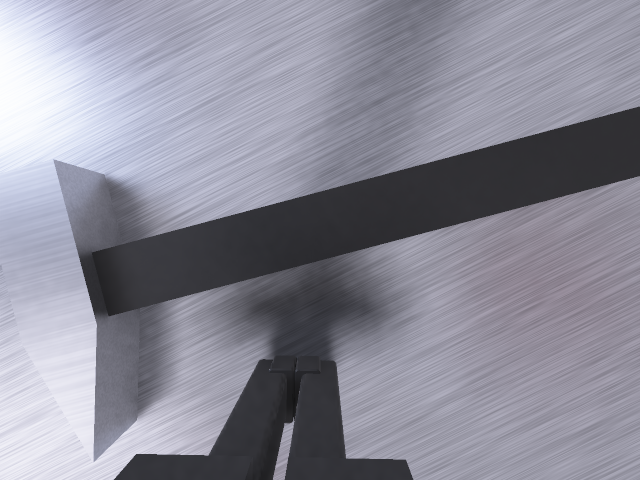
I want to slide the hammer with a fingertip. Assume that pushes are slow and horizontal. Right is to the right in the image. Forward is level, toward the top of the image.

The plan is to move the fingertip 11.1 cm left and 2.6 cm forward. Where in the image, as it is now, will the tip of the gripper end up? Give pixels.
(26, 314)

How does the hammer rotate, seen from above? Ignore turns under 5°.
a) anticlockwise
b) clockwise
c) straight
b

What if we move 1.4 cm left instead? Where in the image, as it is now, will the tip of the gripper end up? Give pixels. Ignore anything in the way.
(262, 379)

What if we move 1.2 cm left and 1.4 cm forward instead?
(266, 345)

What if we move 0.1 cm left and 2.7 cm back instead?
(293, 445)
